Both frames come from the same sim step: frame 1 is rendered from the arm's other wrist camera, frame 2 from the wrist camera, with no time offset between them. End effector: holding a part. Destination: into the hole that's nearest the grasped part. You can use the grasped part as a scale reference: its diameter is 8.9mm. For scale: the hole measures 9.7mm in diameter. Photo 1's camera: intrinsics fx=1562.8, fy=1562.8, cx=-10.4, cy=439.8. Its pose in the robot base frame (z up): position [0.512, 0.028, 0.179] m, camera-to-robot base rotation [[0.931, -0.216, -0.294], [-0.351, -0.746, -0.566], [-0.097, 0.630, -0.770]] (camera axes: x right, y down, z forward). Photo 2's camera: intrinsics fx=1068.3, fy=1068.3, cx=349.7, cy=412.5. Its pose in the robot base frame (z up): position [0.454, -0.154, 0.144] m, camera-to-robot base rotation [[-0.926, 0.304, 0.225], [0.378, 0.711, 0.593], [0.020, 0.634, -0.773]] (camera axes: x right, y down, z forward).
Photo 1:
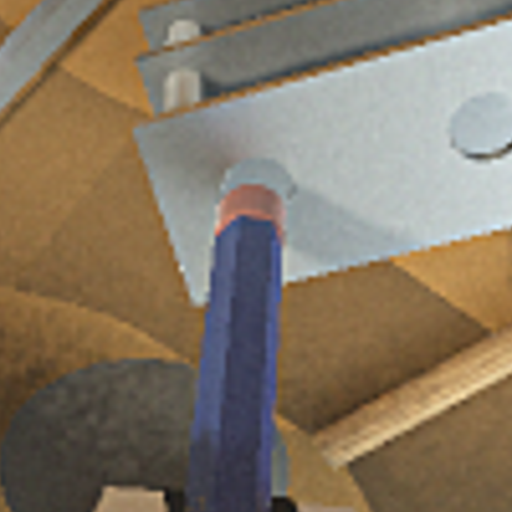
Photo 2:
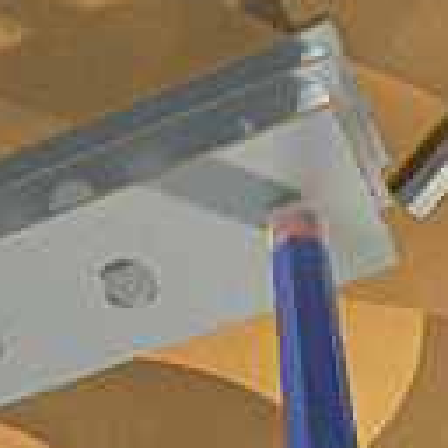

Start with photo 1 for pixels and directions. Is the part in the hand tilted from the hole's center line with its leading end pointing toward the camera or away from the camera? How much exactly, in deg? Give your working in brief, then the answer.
If it were straight, the part would be seen about 31° from end-on
It's seen about 30° from end-on
Its back end leans 31 - 30 = 1° toward the camera, so its leading end points away from the camera
Answer: 1° away
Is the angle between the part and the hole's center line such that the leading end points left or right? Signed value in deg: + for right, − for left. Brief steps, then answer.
Leading end at [251, 209]
50 mm back along its center line: [232, 444]
If it were straight, that would be at [266, 450]
The difference has a component of 33.9 px left
At about 9.42 px/mm, that's 33.9 / 9.42 = 3.6 mm
Its back end leans asin(3.6 / 50) = 4° that way, so its leading end points right
Answer: 4
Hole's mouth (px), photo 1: [257, 189]
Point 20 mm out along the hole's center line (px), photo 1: [262, 271]
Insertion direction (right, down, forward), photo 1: [0.10, -0.63, 0.77]
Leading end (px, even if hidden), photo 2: [297, 229]
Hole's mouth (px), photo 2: [293, 222]
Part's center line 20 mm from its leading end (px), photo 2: [305, 300]
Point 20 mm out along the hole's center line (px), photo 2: [291, 290]
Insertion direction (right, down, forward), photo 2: [-0.02, -0.63, 0.77]
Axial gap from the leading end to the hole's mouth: 3.9 mm
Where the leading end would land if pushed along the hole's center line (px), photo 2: [298, 217]
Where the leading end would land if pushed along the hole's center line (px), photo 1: [250, 194]
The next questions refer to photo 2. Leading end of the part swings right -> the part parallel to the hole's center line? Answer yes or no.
Yes
